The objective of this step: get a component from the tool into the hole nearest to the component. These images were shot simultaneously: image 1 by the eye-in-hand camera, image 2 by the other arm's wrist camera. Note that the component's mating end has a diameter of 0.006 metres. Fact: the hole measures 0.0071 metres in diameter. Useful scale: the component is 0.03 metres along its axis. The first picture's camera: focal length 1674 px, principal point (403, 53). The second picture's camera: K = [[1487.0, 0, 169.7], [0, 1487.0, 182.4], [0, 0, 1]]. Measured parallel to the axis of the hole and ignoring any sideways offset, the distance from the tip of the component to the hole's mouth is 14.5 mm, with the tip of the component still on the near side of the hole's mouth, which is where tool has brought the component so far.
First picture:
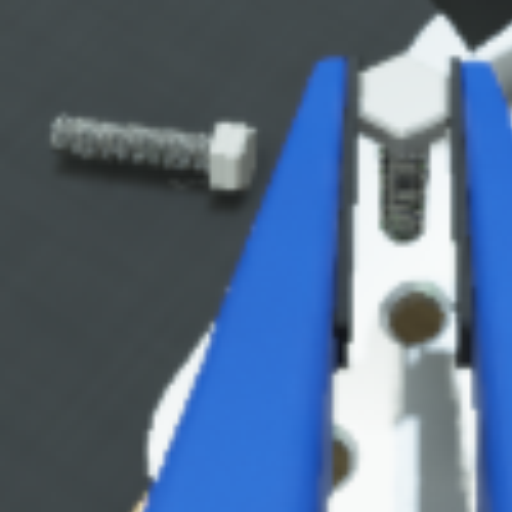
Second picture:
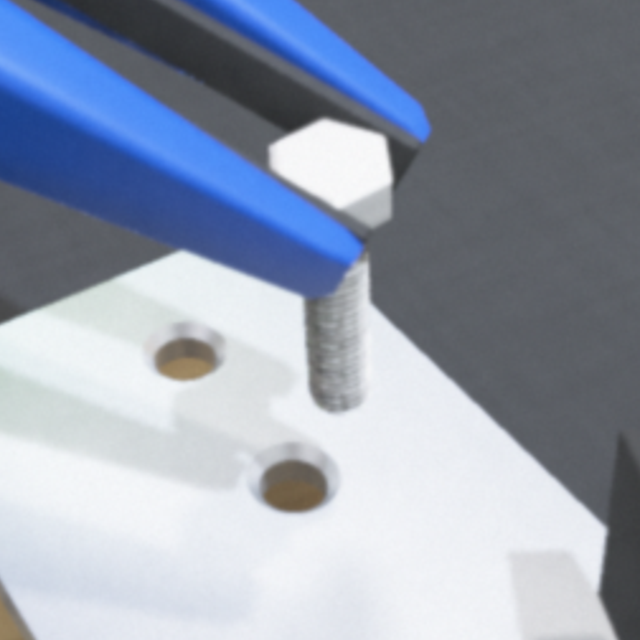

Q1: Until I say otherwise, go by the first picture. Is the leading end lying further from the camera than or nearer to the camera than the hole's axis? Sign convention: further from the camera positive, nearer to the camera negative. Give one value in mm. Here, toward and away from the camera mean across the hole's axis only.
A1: +4.7

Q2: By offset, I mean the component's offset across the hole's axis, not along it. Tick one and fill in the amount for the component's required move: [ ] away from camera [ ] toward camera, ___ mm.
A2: Toward camera, 4.7 mm

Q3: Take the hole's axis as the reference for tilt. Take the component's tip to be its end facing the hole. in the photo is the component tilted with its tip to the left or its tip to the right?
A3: left

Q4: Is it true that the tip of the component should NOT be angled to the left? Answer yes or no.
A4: yes

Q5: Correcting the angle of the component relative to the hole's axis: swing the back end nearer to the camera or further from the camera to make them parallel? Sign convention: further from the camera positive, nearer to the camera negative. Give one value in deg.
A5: +1

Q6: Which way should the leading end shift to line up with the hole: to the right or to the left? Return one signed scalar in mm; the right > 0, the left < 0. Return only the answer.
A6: -1.2

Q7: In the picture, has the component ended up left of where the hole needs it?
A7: No
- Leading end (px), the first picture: (403, 225)
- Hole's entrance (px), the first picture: (415, 313)
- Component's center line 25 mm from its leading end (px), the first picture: (403, 116)
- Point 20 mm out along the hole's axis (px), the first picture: (396, 240)
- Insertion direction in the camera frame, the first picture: [0.12, 0.55, 0.82]
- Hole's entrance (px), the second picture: (293, 477)
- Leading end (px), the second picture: (339, 391)
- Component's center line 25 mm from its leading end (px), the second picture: (330, 200)
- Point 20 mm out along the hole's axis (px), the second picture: (293, 332)
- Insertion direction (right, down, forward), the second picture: [0.05, 0.79, 0.60]
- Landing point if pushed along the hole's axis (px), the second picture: (337, 494)
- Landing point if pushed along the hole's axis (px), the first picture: (416, 278)

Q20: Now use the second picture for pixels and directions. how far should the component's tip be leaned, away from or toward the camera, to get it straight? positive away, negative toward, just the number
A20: -6°
